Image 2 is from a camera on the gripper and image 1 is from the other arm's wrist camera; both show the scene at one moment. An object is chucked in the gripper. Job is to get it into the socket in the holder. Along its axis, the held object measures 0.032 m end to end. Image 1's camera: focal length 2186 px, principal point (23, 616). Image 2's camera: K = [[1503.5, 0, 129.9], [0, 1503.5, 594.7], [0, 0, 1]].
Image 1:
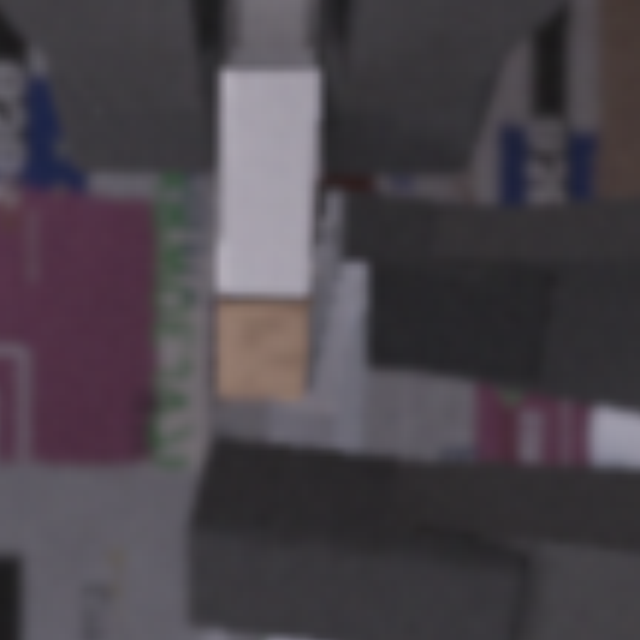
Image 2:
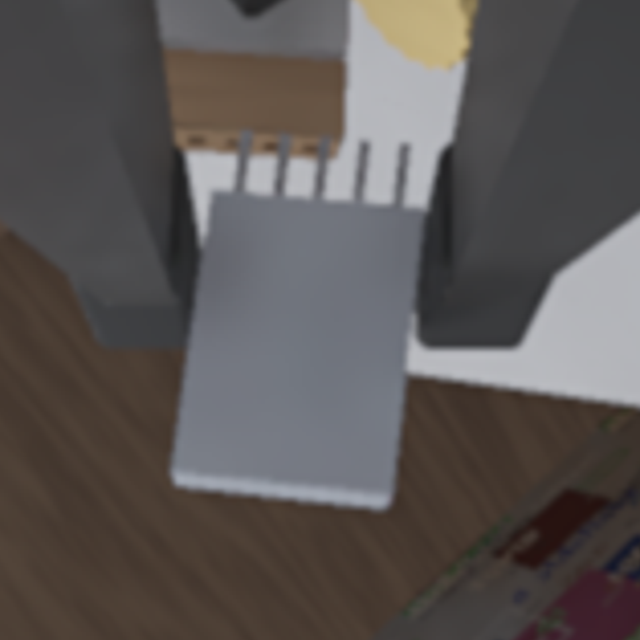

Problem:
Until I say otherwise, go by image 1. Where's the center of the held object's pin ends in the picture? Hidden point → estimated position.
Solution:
(321, 248)
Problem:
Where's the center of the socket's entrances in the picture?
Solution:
(264, 308)
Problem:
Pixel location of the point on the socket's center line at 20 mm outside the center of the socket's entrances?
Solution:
(257, 535)
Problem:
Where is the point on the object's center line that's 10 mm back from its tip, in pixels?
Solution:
(319, 372)
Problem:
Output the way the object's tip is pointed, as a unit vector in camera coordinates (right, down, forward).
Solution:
[-0.07, -0.76, -0.64]
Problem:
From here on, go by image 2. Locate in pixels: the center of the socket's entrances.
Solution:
(235, 144)
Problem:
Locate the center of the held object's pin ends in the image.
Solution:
(325, 139)
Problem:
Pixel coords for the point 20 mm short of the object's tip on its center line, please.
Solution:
(298, 353)
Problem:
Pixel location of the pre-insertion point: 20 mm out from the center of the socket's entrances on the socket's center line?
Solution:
(223, 356)
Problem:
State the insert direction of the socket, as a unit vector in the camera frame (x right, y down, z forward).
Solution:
[0.06, -0.99, 0.14]
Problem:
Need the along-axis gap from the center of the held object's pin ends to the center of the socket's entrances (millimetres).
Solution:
1
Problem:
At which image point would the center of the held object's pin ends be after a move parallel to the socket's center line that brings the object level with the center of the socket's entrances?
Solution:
(325, 131)
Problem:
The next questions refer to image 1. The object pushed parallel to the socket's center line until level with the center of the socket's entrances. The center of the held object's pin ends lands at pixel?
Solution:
(322, 239)
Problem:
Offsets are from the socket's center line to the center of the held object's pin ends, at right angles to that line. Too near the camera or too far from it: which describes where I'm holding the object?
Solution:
Too far from it.
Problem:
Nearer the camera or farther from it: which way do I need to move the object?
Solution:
Nearer the camera.
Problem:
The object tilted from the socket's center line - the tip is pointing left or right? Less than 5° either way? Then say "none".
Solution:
none
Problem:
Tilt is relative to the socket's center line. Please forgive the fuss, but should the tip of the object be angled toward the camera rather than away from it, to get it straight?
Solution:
Yes
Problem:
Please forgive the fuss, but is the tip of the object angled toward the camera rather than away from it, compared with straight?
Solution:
No
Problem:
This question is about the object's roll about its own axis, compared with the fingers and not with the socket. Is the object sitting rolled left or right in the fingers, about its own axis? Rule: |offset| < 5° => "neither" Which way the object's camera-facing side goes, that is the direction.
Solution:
neither
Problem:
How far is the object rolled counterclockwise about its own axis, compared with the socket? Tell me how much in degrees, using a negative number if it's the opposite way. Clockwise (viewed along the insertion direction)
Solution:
8
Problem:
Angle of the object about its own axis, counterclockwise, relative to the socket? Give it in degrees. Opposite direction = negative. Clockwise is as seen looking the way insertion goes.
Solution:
8
